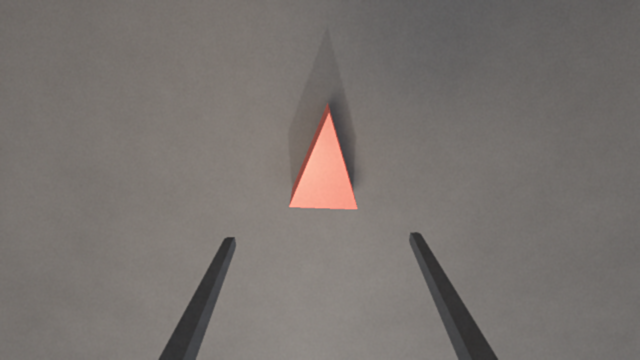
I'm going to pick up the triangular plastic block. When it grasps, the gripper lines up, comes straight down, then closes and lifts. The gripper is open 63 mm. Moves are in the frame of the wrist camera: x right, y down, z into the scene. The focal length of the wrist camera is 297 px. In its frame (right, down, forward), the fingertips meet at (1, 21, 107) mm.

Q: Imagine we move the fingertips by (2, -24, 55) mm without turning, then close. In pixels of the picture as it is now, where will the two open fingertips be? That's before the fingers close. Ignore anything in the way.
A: (267, 175) and (382, 172)

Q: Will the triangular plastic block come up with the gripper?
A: No

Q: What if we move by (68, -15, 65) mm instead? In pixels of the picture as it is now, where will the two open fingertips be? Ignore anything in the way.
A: (383, 192) and (492, 189)

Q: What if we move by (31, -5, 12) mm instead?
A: (321, 221) and (477, 217)

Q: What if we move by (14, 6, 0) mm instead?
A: (274, 256) and (448, 252)

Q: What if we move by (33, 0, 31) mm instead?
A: (324, 227) and (459, 223)

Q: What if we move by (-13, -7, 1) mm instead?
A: (200, 222) and (372, 217)

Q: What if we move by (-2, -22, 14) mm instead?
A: (241, 180) and (395, 176)

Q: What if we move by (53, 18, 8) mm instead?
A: (378, 282) and (541, 278)
